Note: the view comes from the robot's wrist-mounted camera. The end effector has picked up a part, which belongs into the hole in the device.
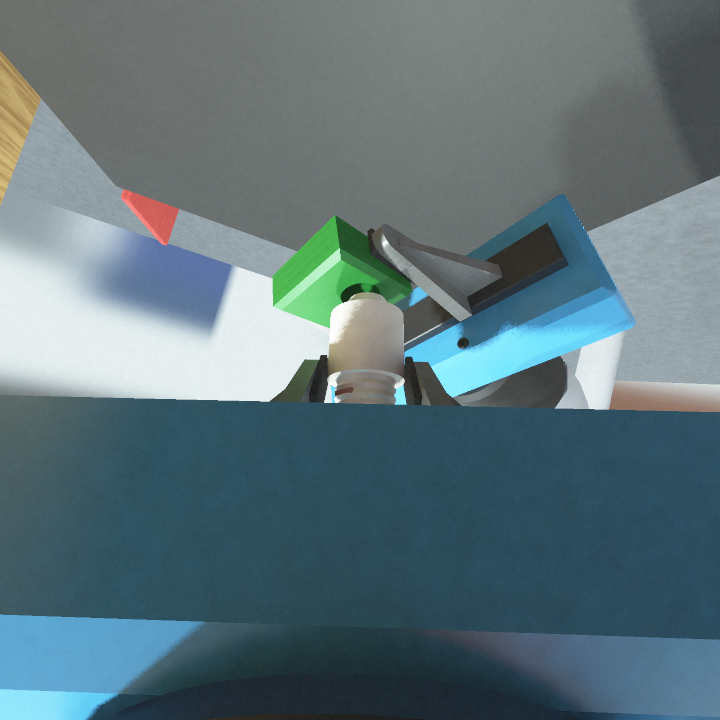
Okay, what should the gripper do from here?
Swing the part's rear end 9.4 deg right and 4.7 deg to the near side, pivoting on its tip. Move the part 2 mm left and 2 mm to the near side. Then slide it straight in.
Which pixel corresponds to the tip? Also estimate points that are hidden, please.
(367, 301)
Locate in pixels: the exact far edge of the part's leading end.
(369, 310)
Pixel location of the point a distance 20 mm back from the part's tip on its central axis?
(366, 353)
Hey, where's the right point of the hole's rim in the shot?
(380, 292)
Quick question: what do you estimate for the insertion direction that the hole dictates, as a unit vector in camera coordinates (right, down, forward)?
[-0.13, -0.89, 0.44]
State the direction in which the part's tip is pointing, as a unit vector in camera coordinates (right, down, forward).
[0.03, -0.94, 0.35]
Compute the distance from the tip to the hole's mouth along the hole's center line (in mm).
2
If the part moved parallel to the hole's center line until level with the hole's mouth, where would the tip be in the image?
(366, 298)
